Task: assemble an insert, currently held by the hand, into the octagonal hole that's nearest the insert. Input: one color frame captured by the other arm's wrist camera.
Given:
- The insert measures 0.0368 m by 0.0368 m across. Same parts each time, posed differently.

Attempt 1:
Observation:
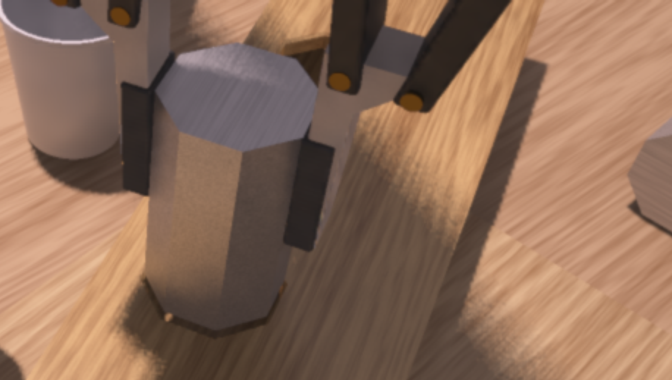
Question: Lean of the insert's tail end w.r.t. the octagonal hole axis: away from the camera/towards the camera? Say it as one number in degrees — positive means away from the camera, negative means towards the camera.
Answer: 0
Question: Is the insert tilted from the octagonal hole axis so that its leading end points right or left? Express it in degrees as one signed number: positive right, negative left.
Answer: 0
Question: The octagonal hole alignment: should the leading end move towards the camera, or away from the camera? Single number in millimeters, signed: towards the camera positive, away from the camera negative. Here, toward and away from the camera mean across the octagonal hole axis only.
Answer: 0.0
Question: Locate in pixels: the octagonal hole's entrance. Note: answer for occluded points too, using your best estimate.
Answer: [213, 281]
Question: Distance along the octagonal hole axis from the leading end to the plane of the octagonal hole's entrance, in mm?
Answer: 2.4 mm

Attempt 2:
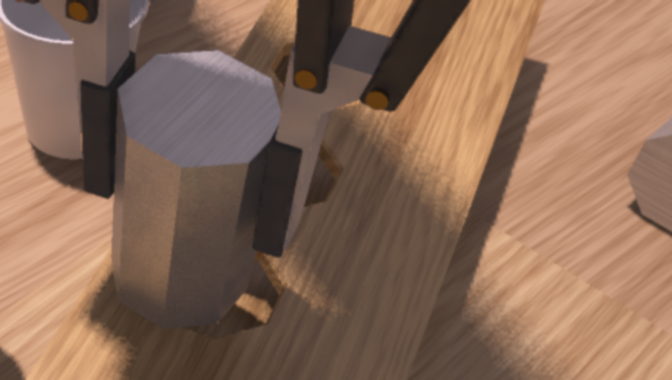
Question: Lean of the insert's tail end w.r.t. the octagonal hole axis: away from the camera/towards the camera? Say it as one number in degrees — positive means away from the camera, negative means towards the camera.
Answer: -4
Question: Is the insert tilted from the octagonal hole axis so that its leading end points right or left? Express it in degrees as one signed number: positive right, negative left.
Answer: -1
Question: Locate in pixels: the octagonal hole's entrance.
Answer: [213, 281]
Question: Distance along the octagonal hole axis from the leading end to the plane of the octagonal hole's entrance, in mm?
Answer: 1.9 mm

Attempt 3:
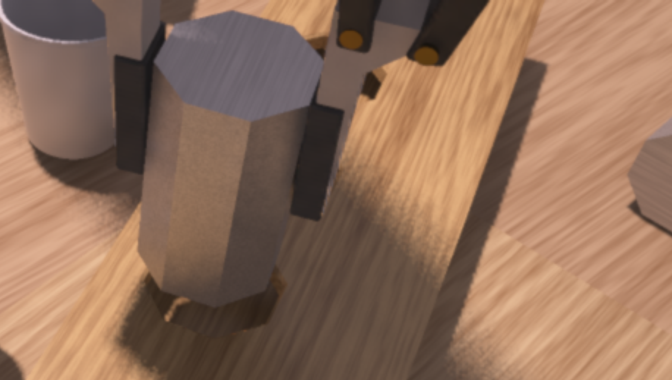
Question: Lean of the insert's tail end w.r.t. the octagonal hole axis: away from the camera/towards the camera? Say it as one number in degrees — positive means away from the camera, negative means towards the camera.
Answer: 0
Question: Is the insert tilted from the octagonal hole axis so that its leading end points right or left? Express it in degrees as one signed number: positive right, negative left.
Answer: -2
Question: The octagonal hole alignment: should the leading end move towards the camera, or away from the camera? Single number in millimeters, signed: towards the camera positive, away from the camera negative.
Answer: 0.8
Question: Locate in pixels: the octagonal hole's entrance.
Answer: [213, 281]
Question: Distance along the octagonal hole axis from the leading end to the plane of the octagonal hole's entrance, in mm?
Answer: 11.0 mm
